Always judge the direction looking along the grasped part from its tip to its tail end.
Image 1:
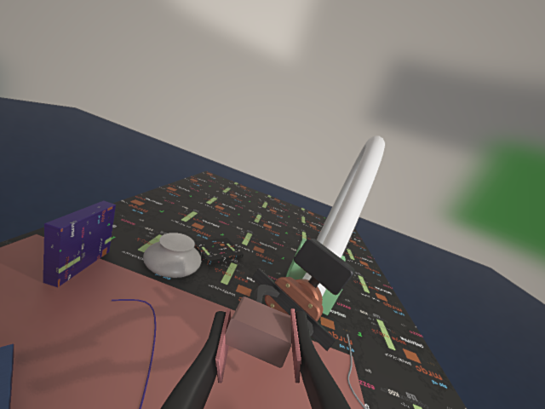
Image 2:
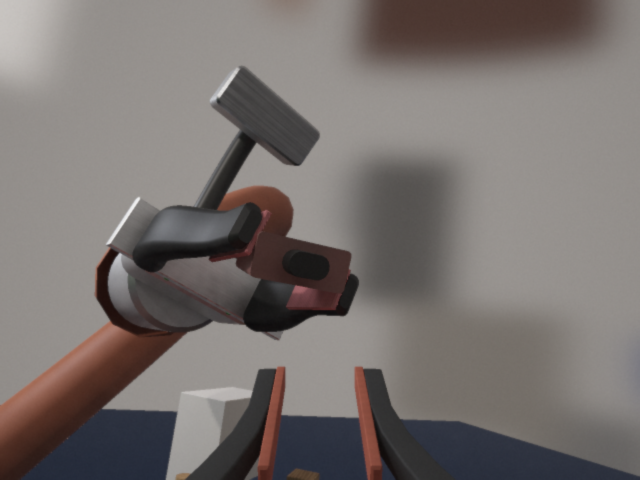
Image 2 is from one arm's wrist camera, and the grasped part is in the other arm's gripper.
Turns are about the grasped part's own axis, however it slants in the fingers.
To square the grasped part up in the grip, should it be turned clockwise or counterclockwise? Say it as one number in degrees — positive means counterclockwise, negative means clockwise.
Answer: -20
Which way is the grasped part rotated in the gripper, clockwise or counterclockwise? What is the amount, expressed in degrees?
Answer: counterclockwise, 20°
